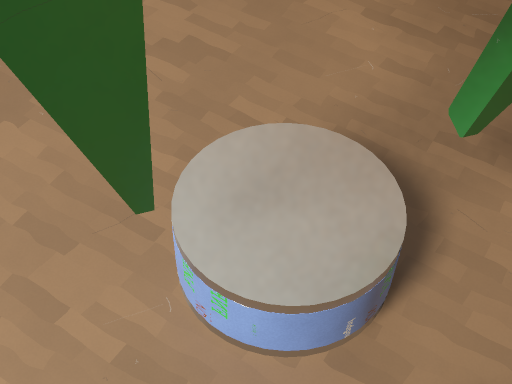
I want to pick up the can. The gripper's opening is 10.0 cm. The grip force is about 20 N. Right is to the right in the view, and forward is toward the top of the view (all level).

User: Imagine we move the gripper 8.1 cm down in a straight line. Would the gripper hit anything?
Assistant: Yes
